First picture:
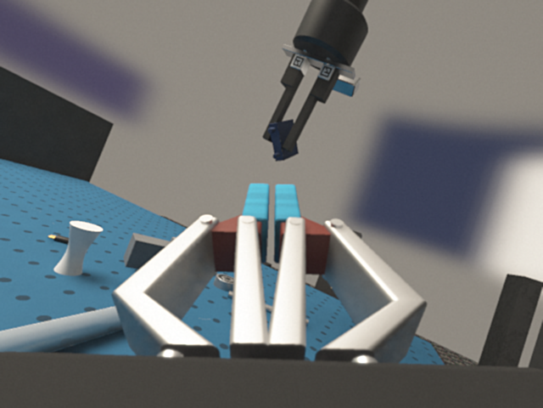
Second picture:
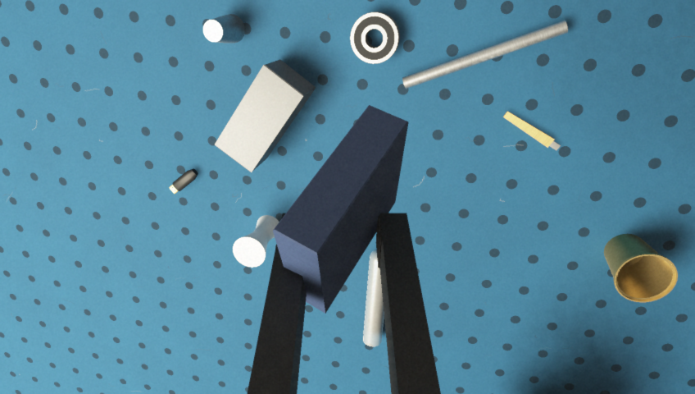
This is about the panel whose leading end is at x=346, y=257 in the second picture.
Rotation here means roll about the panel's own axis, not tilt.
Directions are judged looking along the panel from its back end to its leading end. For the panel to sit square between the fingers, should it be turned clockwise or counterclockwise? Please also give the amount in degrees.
31° counterclockwise

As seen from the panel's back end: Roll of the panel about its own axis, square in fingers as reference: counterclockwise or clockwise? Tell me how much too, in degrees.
31° clockwise

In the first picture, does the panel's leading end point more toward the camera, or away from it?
Toward
